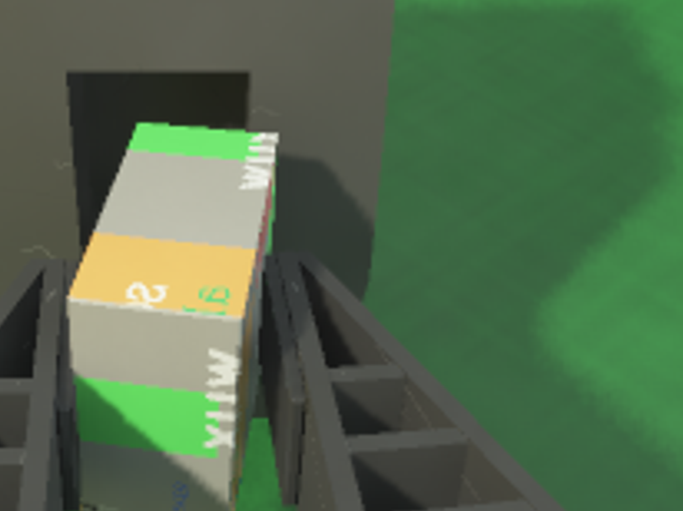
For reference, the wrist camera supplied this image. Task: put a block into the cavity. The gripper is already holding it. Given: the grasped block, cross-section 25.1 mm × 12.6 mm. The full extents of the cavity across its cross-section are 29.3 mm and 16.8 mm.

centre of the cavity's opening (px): (162, 198)
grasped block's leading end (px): (204, 241)
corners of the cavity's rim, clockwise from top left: (65, 71), (250, 70), (246, 308), (85, 306)
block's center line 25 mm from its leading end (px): (156, 423)
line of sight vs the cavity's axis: 38.1°
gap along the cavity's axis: 5 mm
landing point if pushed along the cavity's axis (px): (205, 212)
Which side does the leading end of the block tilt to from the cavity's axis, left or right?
right
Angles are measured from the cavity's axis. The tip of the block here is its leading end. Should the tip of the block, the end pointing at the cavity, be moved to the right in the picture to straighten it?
No
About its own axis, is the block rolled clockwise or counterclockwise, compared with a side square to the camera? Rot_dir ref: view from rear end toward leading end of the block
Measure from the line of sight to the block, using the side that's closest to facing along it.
counterclockwise
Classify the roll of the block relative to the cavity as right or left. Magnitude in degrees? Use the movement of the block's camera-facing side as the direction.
right, 1.2°
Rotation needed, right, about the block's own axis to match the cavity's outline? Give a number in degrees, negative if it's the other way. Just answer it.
-1.2
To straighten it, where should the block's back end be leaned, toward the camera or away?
It should be leaned away from the camera.
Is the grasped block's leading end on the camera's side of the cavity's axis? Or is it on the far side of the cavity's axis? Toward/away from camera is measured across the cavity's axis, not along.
far side
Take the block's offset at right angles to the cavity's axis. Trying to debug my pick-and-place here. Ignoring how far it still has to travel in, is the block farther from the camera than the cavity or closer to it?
Farther
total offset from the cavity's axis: 5 mm
